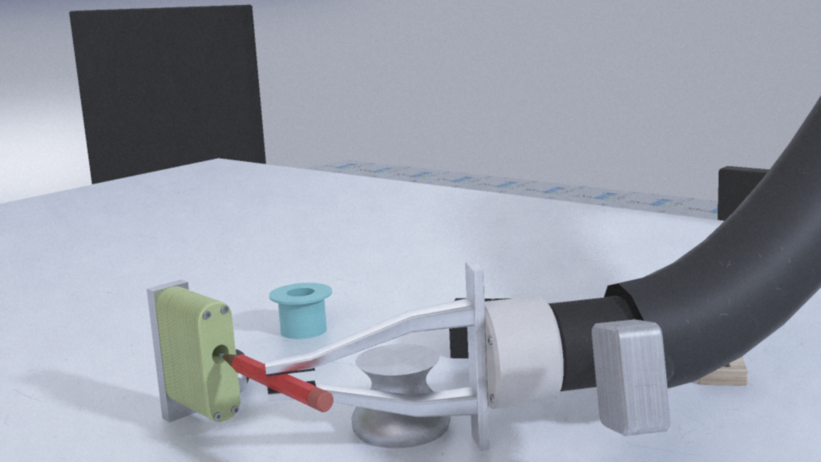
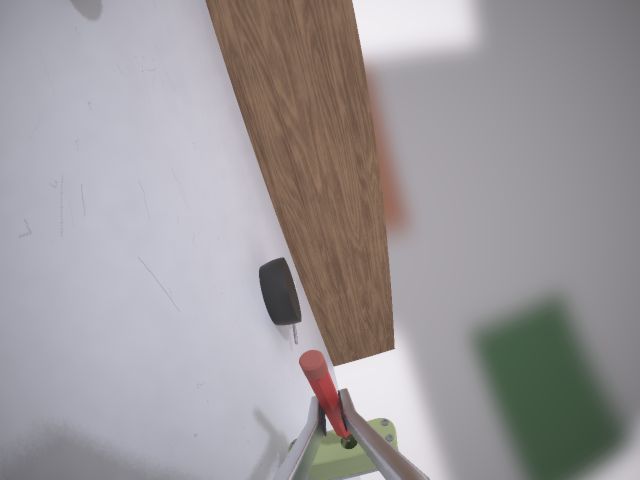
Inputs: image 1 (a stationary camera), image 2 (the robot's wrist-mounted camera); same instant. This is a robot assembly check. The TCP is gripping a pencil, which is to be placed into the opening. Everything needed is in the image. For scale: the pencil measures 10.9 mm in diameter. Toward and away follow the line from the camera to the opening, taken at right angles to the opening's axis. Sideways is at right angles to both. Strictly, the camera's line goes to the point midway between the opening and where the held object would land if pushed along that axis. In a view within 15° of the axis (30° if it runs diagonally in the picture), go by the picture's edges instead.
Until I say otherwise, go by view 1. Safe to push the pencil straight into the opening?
Yes. It's lined up and straight, so slide it straight in.
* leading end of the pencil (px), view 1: (220, 354)
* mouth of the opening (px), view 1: (220, 354)
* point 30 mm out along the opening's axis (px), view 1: (249, 366)
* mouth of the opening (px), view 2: (349, 441)
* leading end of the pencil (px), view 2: (349, 441)
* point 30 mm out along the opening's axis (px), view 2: (341, 426)
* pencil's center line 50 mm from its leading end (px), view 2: (334, 411)
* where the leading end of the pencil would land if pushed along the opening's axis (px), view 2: (349, 441)
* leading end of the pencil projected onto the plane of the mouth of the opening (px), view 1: (220, 354)
